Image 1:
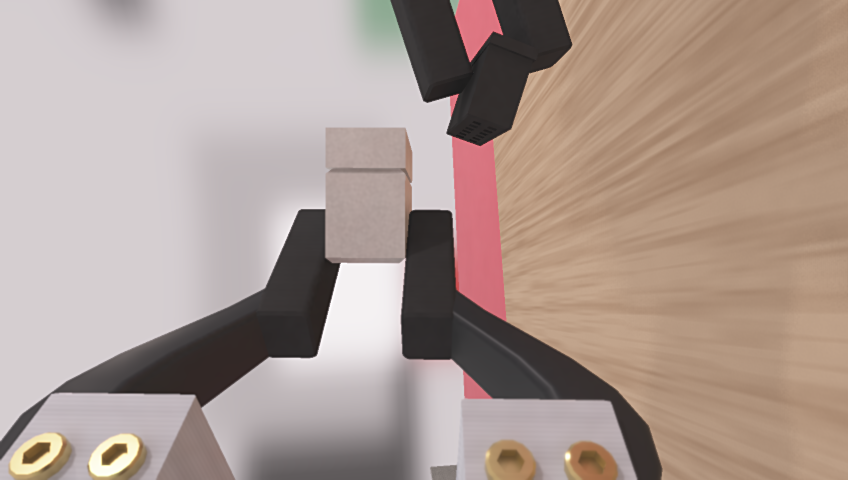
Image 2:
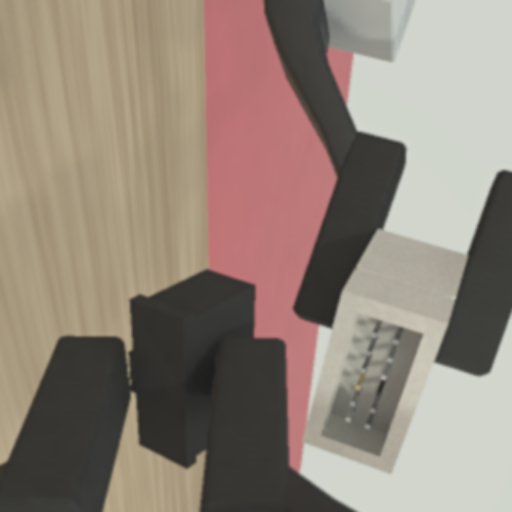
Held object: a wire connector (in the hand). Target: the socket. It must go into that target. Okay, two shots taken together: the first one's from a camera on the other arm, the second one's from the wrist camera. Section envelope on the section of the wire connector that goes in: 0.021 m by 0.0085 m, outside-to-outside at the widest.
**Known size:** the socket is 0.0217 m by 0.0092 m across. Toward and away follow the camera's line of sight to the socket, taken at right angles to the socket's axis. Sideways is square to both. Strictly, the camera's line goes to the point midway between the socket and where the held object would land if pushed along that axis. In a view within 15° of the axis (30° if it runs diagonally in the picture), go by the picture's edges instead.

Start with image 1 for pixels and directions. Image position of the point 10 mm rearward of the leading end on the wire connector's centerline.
x=490, y=85
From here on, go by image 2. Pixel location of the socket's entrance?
x=368, y=388
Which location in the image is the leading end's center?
x=231, y=343
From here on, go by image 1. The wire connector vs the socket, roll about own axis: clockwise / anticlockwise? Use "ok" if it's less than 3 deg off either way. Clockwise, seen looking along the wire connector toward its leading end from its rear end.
anticlockwise
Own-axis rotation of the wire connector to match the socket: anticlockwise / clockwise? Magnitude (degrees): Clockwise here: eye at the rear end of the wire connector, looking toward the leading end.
9.4 deg clockwise
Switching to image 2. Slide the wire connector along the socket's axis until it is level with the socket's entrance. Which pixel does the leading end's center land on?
x=235, y=338
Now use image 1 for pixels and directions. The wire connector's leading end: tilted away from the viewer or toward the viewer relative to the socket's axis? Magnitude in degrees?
0.6 deg toward
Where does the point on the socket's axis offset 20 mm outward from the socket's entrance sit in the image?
x=375, y=42
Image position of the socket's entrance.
x=374, y=141
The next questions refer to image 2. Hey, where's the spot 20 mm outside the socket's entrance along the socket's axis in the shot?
x=332, y=475
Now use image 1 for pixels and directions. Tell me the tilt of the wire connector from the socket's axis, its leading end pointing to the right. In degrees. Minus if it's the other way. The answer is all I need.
-17.4
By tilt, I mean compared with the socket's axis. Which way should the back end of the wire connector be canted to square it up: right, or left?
It should be canted left.
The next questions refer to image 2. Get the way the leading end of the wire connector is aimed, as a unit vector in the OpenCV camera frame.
[0.62, -0.41, 0.67]
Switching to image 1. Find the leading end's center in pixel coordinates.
x=474, y=132
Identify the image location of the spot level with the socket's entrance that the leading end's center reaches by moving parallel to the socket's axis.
x=474, y=141
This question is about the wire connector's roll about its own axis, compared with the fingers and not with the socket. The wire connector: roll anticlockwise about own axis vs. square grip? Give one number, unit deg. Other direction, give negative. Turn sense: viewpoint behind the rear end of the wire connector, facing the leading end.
-1.6
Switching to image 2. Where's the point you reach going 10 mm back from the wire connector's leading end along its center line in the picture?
x=185, y=371
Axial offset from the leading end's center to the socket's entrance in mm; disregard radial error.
1.7 mm
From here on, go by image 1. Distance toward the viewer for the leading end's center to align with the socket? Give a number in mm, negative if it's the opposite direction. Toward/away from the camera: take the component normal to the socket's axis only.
-1.2
